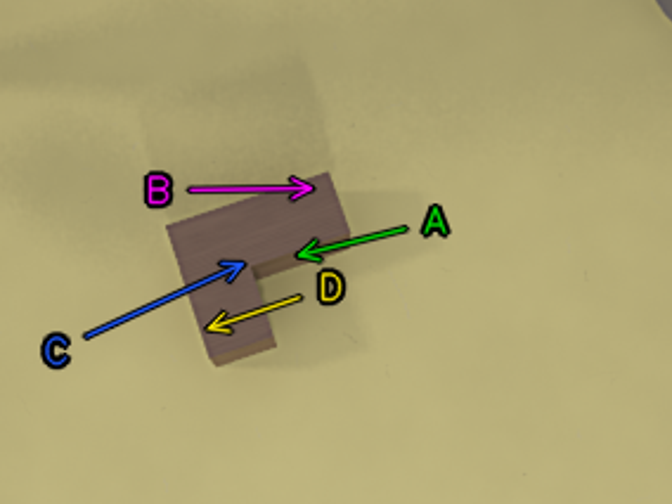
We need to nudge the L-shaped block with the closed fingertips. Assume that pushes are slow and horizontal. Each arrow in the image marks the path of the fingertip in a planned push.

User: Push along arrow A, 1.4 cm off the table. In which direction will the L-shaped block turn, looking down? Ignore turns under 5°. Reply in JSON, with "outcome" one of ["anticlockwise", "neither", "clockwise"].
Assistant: {"outcome": "neither"}
